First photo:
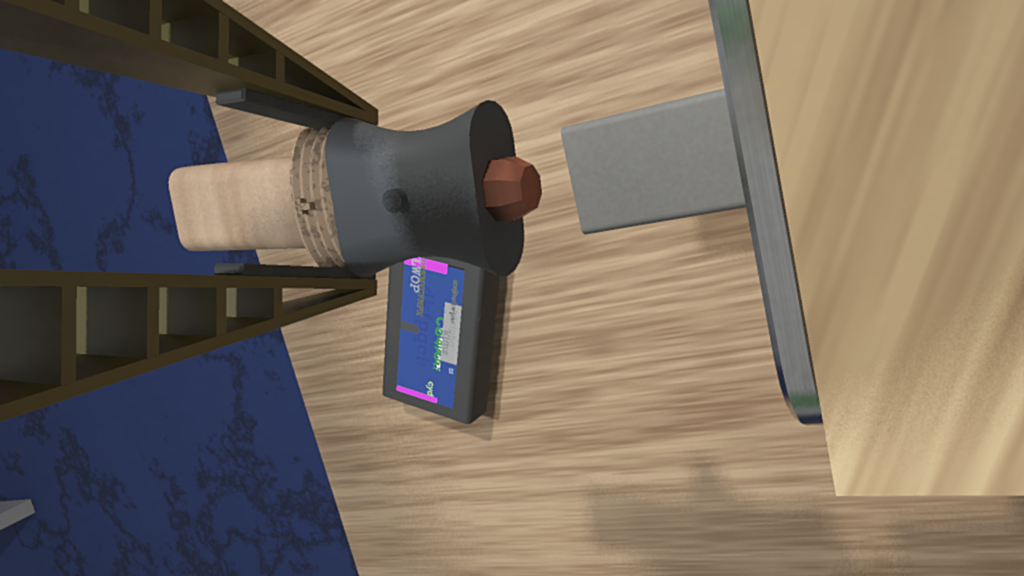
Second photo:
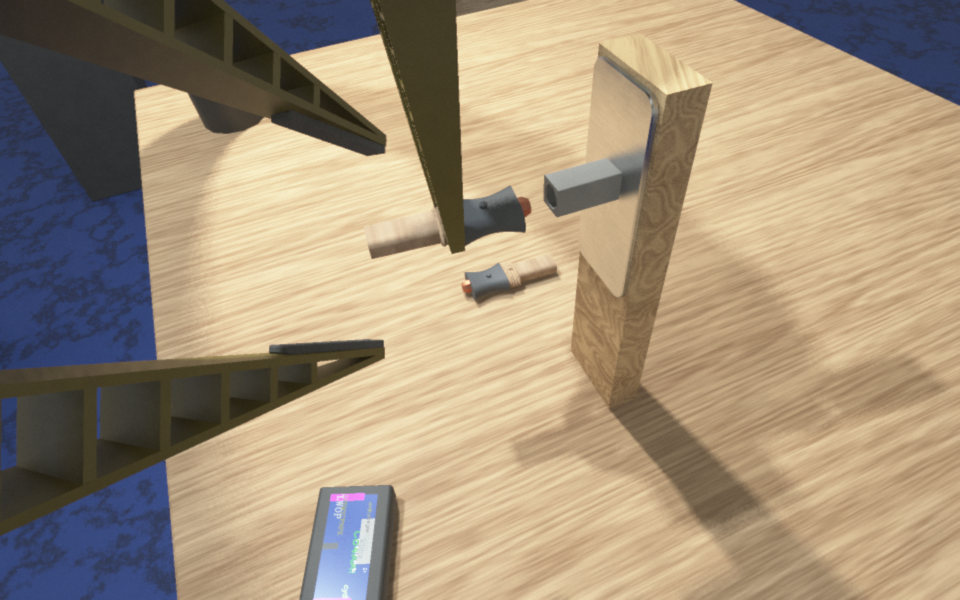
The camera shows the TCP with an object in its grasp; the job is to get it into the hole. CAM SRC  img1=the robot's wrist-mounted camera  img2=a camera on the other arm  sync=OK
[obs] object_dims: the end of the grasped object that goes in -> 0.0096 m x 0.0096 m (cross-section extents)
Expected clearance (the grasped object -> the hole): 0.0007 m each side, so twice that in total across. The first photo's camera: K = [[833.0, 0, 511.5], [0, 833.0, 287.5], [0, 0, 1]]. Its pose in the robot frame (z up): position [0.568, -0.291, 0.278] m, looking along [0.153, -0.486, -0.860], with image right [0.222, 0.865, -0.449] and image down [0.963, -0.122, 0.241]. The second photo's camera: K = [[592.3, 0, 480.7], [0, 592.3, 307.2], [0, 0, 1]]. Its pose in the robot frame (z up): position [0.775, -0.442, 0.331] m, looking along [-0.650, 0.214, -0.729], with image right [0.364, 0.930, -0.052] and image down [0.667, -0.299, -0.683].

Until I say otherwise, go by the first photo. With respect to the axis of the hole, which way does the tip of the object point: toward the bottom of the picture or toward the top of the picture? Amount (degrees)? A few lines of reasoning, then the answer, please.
Tip at [531, 187]
50 mm back along its center line: [290, 202]
If it were straight, that would be at [292, 236]
The difference has a component of 34.1 px toward the top of the picture
At about 5.51 px/mm, that's 34.1 / 5.51 = 6.2 mm
Its tail end leans asin(6.2 / 50) = 7° that way, so its tip points toward the bottom of the picture
=> 7° down
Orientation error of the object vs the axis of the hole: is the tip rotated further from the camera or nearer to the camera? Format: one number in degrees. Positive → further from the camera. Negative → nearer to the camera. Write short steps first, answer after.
Tip at [531, 187]
50 mm back along its center line: [290, 202]
If it were straight, that would be at [292, 236]
The difference has a component of 4.9 px further from the camera
At about 3.82 px/mm, that's 4.9 / 3.82 = 1.3 mm
Its tail end leans asin(1.3 / 50) = 1° that way, so its tip points nearer to the camera
=> -1
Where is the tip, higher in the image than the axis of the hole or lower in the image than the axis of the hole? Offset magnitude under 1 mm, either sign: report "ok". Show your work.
Tip at [531, 187], hole at [591, 175]
Gap along the axis ≈ 10.9 mm
Pushed straight in, it lands at [596, 174]
Its miss has a component of 0.5 px toward the top of the picture
Scale that way ≈ 6.87 px/mm
Offset = 0.5 / 6.87 = 0.1 mm
=> ok
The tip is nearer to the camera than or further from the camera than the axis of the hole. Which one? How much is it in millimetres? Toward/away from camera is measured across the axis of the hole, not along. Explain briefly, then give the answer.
The first photo: tip at [531, 187], hole at [591, 175]
The second photo: tip at [529, 205], hole at [550, 196]
Let g be the gap along the axis, d the offset away from the first photo's camera, and s the offset downward in the first photo
s ≈ -0.1 mm
In the first photo it looks 9.3 mm out along the axis: 0.92 g - 0.38 d = 9.3
In the second photo it looks 1.5 mm across the axis (down is positive): 0.8 d + 0.6 s = 1.5
Solving: g = 10.9 mm, d = 2.0 mm
=> 2.0 mm further
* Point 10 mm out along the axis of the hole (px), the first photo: [531, 188]
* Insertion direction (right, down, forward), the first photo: [0.87, -0.12, -0.49]
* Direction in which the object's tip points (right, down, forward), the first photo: [0.87, 0.00, -0.49]
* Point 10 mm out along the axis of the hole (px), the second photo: [531, 201]
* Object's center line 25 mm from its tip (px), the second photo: [477, 217]
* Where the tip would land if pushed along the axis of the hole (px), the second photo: [550, 199]
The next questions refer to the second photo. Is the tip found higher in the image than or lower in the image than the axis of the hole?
Lower
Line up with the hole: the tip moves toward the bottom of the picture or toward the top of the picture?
Up
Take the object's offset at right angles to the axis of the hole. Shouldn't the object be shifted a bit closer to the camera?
Yes
